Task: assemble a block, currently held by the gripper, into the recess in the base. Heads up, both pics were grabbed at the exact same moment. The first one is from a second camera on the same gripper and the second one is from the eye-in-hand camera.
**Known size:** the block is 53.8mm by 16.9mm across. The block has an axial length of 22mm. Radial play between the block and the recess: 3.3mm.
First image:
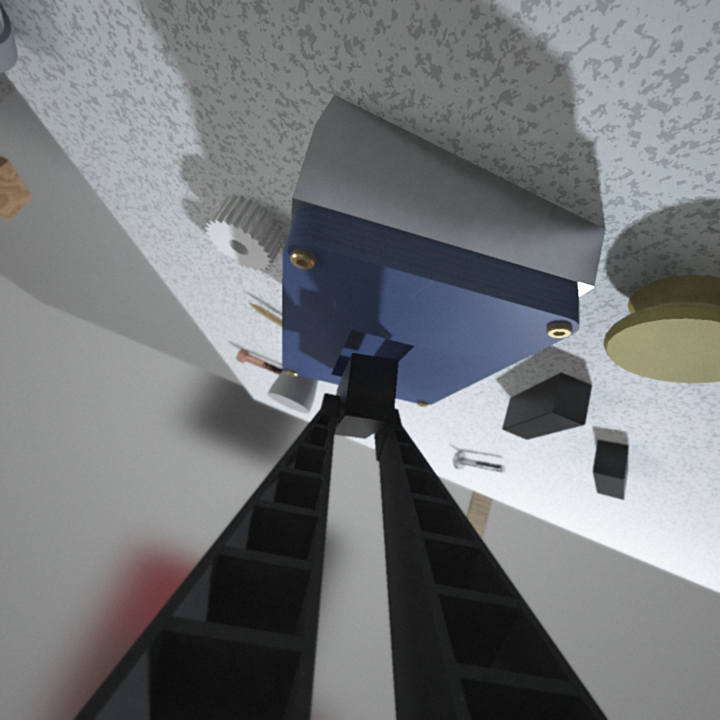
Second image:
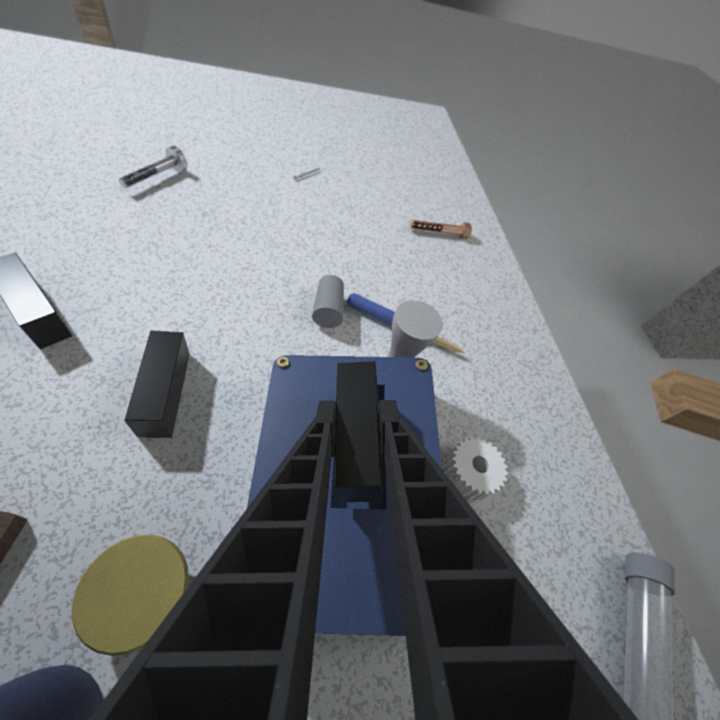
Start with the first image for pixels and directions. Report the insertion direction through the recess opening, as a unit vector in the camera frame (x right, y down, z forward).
[0.19, -0.93, 0.33]
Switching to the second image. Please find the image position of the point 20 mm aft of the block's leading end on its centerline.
[357, 420]
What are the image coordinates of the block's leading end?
[360, 439]
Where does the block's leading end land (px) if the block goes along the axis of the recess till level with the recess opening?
[360, 445]
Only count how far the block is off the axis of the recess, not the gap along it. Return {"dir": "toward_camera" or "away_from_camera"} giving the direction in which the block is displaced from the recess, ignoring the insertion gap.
{"dir": "toward_camera"}
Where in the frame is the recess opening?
[360, 440]
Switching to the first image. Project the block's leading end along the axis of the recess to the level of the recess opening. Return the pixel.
[366, 360]
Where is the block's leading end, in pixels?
[363, 375]
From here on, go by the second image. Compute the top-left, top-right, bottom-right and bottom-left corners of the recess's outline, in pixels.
[338, 383], [384, 384], [386, 509], [330, 508]
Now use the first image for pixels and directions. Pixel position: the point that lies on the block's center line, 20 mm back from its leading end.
[357, 423]
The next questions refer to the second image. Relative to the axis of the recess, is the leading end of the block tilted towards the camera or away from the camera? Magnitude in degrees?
0 deg
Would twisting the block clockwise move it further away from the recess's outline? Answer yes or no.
No
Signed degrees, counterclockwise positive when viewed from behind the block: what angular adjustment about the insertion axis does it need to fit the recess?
-2
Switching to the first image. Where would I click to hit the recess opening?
[365, 362]
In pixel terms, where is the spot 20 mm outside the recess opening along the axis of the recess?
[357, 407]
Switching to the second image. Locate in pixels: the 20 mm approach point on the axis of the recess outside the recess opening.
[360, 422]
